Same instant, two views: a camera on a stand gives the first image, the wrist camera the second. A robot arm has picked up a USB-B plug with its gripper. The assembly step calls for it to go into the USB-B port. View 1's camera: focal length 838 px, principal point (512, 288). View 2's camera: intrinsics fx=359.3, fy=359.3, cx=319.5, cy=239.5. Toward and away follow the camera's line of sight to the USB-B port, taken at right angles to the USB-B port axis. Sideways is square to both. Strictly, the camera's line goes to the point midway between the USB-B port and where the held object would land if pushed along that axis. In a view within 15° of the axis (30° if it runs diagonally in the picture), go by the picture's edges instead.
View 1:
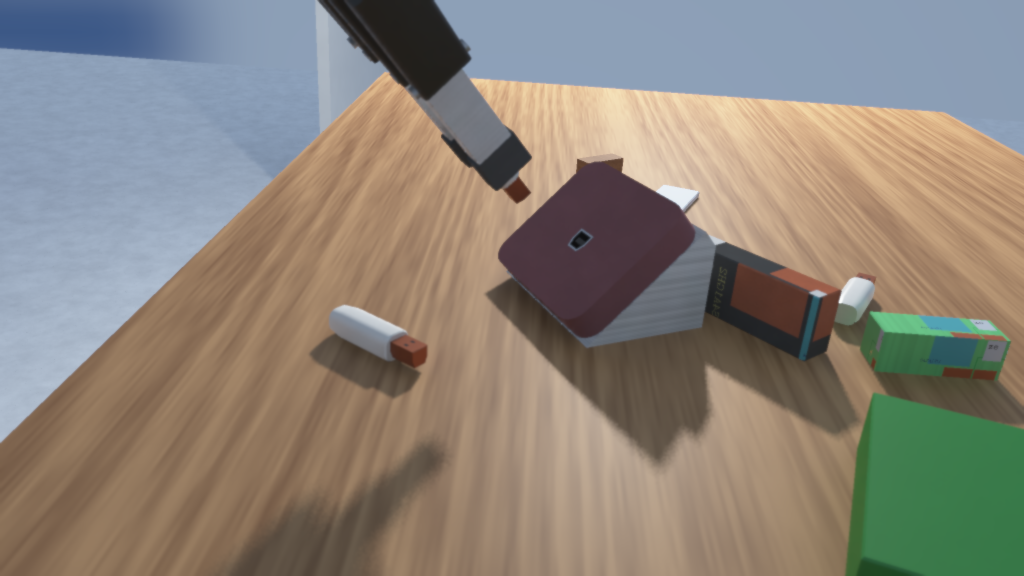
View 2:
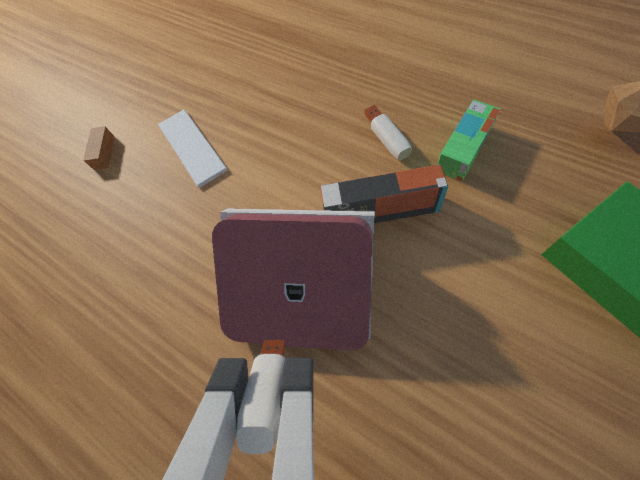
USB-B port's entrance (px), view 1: (579, 240)
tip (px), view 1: (520, 195)
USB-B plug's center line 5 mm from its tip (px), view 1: (514, 187)
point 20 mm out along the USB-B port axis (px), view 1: (555, 209)
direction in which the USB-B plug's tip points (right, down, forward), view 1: [0.49, 0.53, 0.70]
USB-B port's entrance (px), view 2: (294, 292)
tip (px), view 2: (274, 347)
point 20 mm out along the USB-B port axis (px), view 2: (284, 311)
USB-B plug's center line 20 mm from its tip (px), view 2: (267, 381)
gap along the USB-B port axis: 36.6 mm
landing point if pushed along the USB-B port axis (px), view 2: (294, 306)
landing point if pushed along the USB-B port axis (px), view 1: (567, 252)
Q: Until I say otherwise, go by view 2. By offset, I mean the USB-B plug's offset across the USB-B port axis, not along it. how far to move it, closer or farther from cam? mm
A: closer, 6.7 mm
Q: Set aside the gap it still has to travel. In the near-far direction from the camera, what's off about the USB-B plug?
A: It's too far from the camera.
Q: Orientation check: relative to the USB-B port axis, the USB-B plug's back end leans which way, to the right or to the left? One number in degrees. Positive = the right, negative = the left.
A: 8
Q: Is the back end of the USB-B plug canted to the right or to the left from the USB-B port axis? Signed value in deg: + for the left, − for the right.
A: -8
